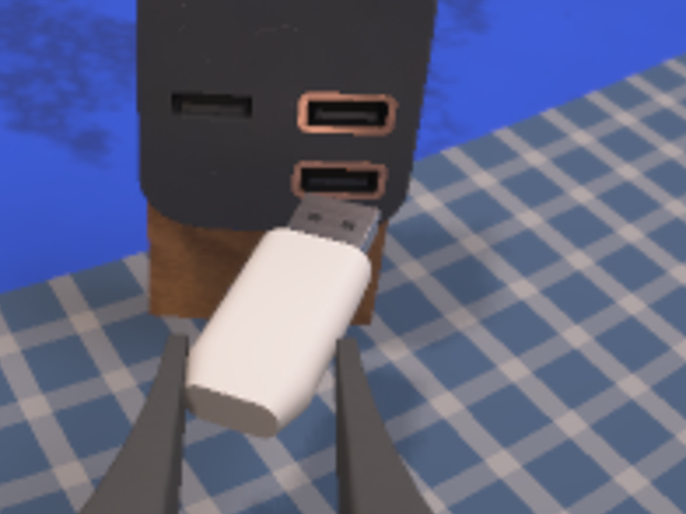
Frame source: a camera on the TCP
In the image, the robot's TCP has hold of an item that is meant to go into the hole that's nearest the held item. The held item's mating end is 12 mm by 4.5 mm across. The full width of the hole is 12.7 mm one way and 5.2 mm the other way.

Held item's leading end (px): (342, 210)
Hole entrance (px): (339, 180)
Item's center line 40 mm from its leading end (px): (243, 388)
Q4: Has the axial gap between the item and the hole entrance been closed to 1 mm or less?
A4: No
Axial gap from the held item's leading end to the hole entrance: 8.9 mm
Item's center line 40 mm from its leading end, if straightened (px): (355, 410)
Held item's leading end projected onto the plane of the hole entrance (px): (339, 175)
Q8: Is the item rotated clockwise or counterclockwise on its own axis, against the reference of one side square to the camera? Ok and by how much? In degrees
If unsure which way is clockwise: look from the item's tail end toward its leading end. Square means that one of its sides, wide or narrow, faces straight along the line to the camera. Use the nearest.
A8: Counterclockwise, 18°
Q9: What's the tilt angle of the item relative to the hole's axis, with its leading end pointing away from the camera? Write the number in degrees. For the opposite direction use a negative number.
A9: 4
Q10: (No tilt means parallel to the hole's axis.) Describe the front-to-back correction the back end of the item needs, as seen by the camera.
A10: Leaning away from the camera
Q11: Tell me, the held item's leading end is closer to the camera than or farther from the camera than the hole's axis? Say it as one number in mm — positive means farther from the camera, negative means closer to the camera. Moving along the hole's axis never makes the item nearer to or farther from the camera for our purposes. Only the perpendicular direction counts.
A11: -1.1
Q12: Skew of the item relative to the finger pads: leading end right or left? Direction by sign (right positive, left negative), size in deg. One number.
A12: 21
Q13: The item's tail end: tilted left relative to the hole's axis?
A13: Yes
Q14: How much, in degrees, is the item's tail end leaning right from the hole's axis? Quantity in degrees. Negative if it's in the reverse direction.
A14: -20
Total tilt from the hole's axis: 21°
